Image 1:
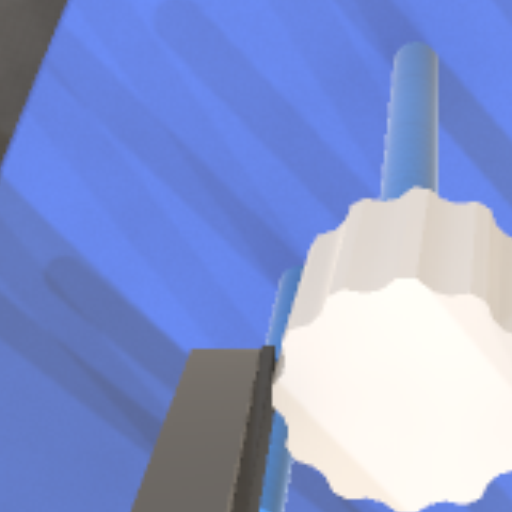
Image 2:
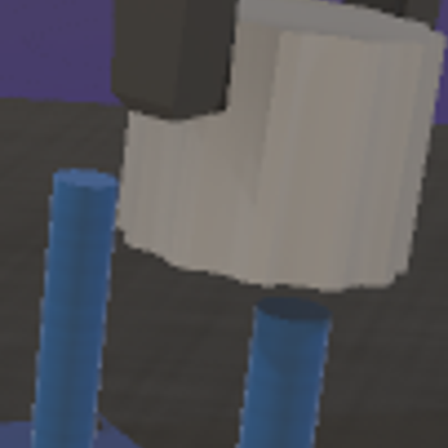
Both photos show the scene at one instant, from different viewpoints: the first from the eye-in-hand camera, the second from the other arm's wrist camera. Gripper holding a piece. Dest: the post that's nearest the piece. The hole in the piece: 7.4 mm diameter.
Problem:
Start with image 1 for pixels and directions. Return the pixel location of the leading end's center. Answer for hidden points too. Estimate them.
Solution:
(420, 299)

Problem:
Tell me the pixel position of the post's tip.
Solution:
(405, 252)

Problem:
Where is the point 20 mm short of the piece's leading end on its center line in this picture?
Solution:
(407, 393)

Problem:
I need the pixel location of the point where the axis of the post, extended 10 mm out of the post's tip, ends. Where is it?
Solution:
(403, 292)

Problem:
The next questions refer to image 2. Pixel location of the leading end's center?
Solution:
(262, 246)

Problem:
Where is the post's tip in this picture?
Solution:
(293, 309)

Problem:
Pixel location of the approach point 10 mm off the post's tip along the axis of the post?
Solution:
(307, 205)

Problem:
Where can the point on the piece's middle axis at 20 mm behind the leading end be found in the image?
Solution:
(294, 29)

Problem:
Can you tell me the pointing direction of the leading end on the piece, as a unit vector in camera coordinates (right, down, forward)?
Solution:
[-0.16, 0.93, 0.32]

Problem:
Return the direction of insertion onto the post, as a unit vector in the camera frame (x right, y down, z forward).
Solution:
[-0.14, 0.92, 0.36]

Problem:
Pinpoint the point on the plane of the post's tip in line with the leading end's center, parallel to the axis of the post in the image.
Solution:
(255, 303)

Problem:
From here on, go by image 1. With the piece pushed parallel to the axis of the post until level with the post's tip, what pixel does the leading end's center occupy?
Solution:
(420, 277)

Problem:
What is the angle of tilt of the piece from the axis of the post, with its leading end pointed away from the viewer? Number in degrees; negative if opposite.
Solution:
0

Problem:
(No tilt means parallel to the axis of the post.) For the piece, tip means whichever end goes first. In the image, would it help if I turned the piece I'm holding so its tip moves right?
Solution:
No

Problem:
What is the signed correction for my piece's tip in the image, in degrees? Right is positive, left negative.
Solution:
-3°

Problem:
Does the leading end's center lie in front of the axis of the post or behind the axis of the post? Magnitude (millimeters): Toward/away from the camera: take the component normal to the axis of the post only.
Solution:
Behind, 3.2 mm

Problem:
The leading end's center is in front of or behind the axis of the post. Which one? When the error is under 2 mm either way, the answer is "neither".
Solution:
Behind

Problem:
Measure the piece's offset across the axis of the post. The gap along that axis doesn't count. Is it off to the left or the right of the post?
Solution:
right

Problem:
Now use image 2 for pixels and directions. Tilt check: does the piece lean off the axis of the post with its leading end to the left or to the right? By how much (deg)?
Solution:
Left, 1°
